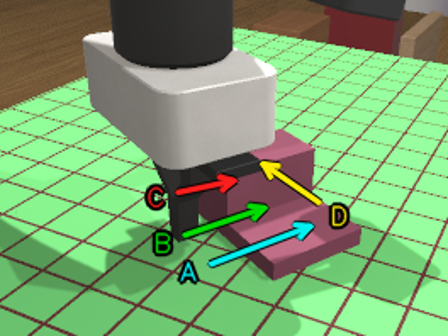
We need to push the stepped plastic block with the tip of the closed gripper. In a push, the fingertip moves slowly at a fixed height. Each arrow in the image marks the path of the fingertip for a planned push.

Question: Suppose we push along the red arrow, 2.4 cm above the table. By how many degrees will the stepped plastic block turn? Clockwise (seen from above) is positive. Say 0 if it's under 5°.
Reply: 7
